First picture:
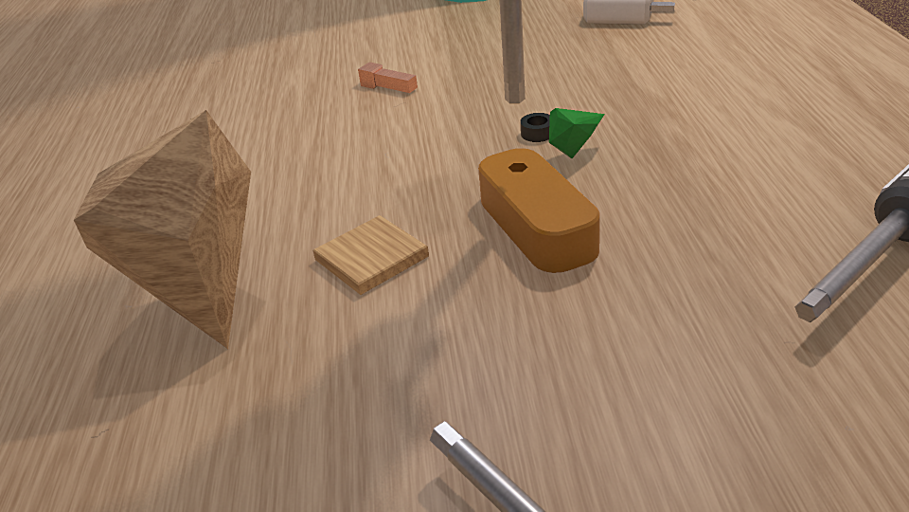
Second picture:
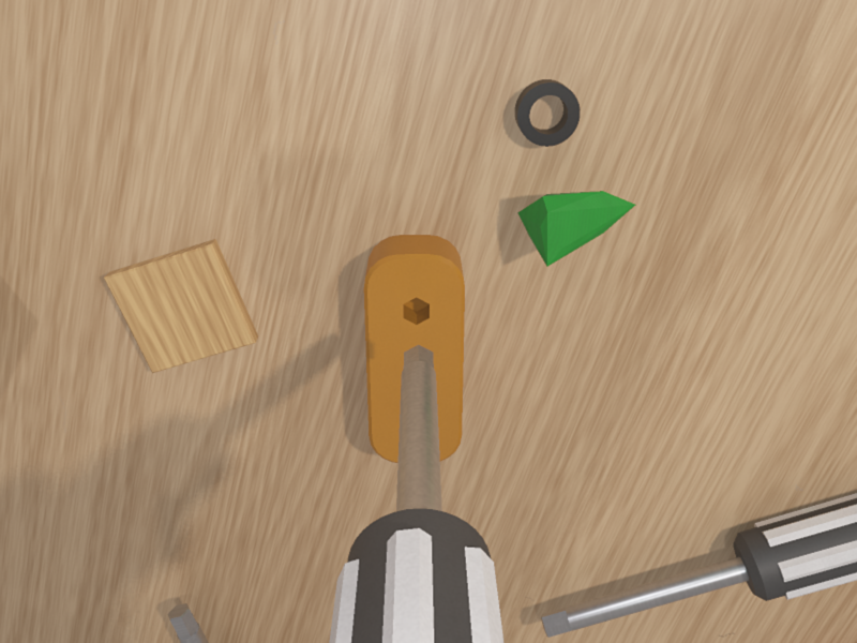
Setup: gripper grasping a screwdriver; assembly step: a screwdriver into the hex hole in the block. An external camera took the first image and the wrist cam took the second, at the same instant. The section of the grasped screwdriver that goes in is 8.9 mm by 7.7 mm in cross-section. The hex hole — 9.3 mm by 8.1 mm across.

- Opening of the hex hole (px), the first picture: (517, 167)
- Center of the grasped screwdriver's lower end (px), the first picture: (515, 100)
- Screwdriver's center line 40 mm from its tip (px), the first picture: (510, 11)
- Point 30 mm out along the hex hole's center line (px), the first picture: (514, 108)
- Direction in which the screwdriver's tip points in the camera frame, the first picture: [0.09, 0.79, 0.60]
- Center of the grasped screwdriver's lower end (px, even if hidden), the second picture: (418, 358)
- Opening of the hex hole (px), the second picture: (416, 311)
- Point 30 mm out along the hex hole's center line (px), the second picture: (416, 354)
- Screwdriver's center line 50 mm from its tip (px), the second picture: (419, 466)
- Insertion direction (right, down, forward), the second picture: [-0.01, -0.40, 0.92]
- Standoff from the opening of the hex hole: 33.7 mm
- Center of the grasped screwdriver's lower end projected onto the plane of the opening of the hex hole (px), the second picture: (418, 309)
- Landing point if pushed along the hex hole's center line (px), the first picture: (518, 166)
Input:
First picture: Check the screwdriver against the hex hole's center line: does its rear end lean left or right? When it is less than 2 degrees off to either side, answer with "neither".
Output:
neither
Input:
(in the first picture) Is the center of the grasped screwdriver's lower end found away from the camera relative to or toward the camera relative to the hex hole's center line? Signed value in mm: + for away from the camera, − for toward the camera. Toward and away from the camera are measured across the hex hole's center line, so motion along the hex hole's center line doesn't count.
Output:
0.7
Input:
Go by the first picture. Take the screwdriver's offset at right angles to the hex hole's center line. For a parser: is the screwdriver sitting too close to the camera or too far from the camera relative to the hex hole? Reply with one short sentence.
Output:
It is too far from the camera.
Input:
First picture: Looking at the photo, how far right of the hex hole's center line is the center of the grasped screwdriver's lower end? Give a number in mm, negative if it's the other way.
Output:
0.3
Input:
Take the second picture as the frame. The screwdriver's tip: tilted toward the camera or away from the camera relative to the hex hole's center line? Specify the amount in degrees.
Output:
Toward, 1 degree
